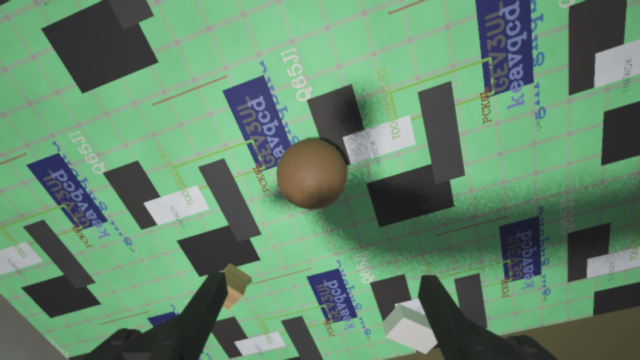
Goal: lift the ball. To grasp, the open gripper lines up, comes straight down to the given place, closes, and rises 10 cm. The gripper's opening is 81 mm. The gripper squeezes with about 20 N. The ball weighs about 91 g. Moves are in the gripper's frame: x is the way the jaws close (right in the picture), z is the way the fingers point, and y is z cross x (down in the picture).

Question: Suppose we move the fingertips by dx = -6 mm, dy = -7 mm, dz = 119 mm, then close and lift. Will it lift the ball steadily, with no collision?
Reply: No.

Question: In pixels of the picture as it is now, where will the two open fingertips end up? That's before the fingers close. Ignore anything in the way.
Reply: (268, 172) and (364, 173)
